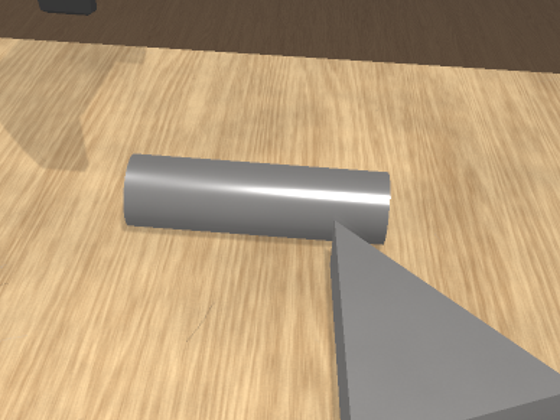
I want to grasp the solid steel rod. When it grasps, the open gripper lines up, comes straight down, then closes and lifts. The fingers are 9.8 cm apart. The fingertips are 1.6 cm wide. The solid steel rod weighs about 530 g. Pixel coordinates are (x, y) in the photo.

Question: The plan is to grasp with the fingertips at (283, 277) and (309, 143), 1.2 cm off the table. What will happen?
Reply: It's held firmly, and lifts cleanly.
